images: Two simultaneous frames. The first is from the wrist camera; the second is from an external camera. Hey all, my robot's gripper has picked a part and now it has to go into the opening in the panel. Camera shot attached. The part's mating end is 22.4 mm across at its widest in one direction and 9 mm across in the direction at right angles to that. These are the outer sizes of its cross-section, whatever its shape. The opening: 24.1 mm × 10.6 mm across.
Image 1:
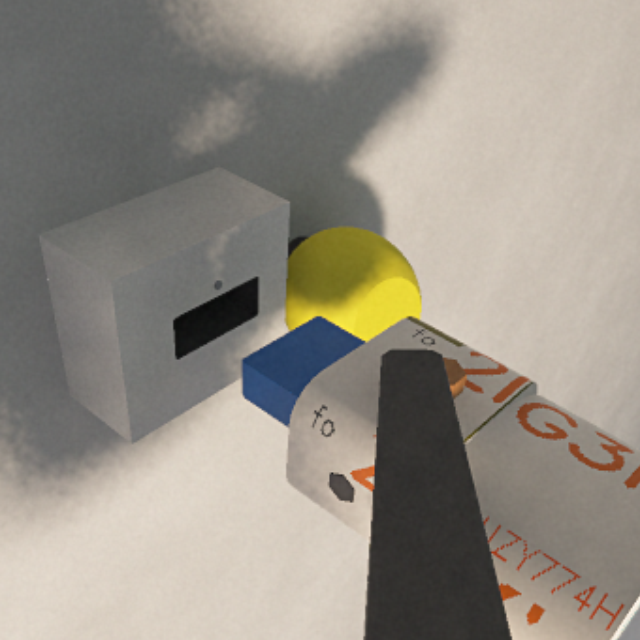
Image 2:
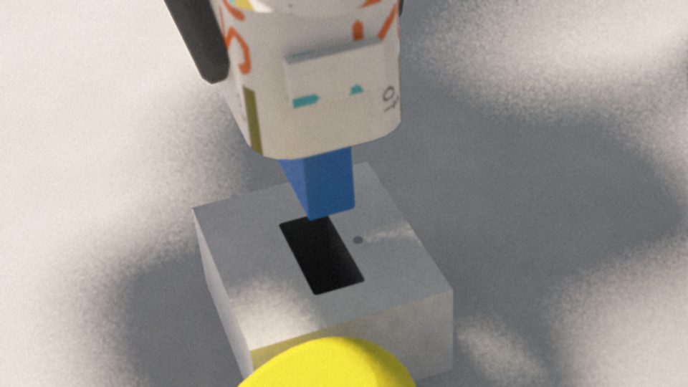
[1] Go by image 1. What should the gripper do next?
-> It's lined up and straight, so push it straight in.

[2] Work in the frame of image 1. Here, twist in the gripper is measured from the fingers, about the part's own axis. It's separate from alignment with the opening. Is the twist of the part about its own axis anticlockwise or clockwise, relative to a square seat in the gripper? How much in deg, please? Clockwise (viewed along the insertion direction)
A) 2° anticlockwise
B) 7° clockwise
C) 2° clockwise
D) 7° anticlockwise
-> B
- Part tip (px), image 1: (279, 353)
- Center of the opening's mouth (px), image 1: (218, 317)
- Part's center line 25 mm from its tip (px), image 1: (375, 413)
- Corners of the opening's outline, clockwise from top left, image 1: (172, 319), (259, 275), (258, 315), (175, 361)
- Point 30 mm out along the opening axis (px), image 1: (324, 383)
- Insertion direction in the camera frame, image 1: [-0.76, -0.49, 0.44]
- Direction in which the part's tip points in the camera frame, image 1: [-0.76, -0.49, 0.44]
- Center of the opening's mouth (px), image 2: (320, 251)
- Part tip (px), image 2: (313, 182)
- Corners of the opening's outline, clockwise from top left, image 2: (277, 223), (325, 210), (366, 281), (314, 296)
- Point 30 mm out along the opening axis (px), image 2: (307, 127)
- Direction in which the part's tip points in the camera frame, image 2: [0.06, 0.79, 0.61]
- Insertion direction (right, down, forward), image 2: [0.06, 0.79, 0.61]
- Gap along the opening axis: 17.6 mm
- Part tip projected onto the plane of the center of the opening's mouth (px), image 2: (320, 252)
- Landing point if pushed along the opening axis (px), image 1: (220, 316)
